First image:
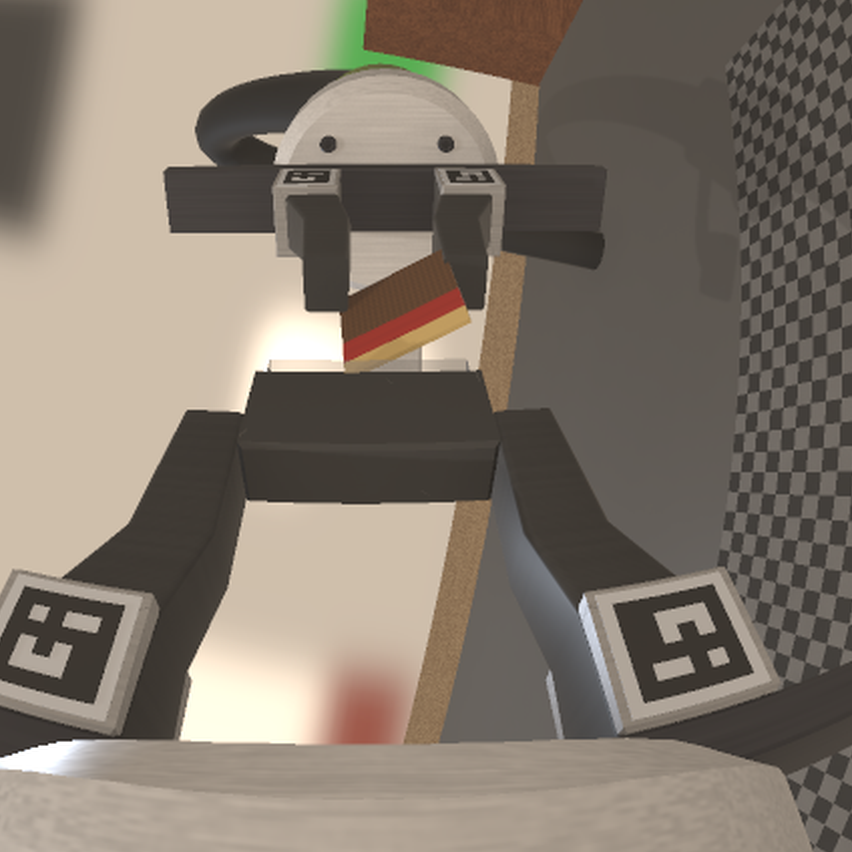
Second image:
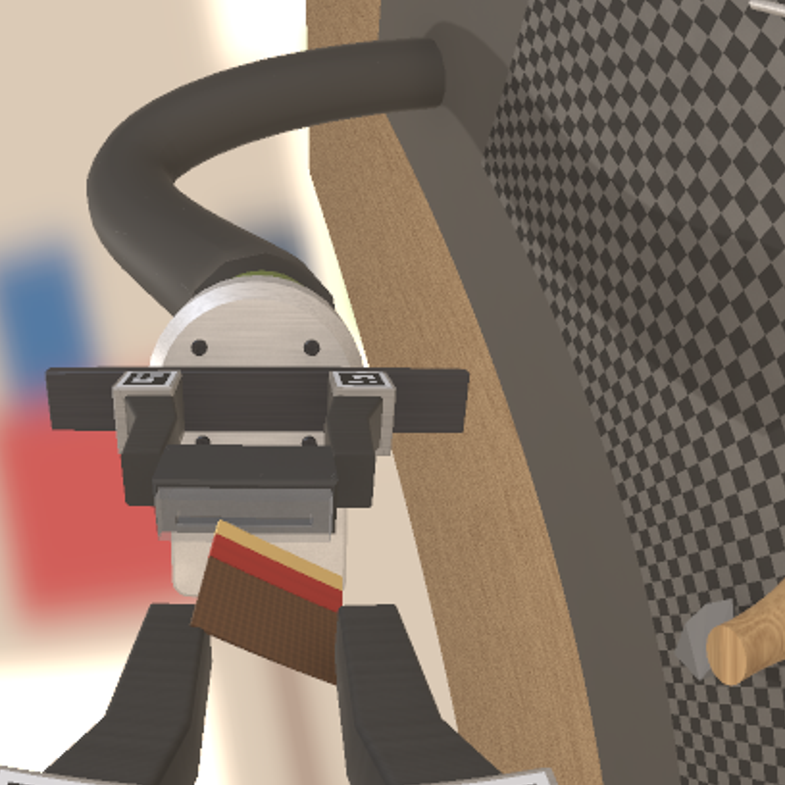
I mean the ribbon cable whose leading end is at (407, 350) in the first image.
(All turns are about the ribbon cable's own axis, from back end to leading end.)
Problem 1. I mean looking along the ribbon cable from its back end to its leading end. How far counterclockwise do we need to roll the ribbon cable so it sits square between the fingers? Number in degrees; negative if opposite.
+28

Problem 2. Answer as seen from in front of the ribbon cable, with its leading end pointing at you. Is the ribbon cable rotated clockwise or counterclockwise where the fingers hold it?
counterclockwise

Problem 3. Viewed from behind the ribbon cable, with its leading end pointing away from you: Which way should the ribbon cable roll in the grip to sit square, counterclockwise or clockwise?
counterclockwise
